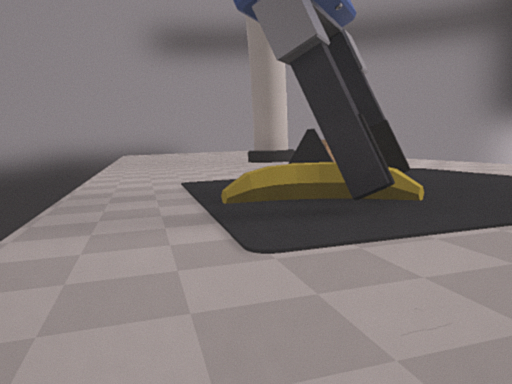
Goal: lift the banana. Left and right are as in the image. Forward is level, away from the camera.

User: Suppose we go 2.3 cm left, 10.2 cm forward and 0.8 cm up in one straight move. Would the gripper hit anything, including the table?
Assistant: Yes.
